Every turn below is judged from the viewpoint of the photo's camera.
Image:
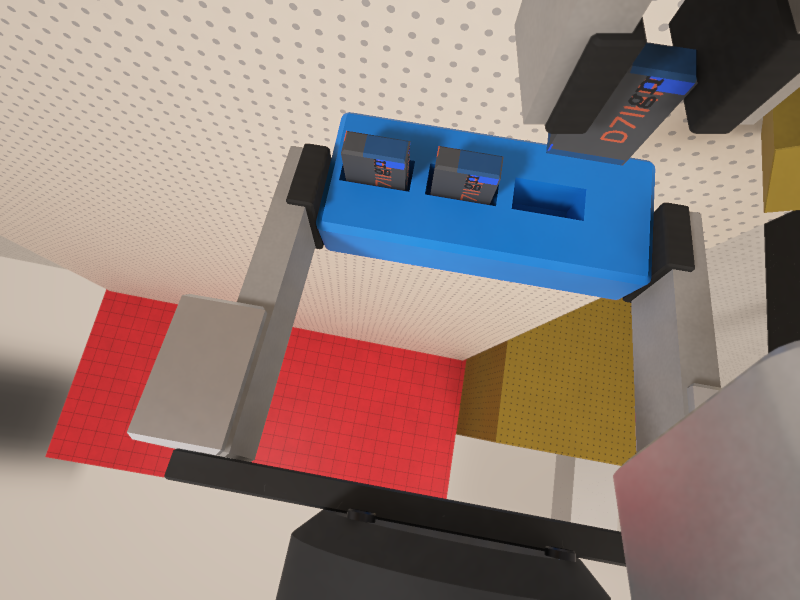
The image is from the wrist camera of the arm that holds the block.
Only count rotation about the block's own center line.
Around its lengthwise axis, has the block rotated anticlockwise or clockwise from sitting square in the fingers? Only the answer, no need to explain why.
clockwise
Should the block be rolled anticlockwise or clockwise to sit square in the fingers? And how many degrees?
anticlockwise, 11°
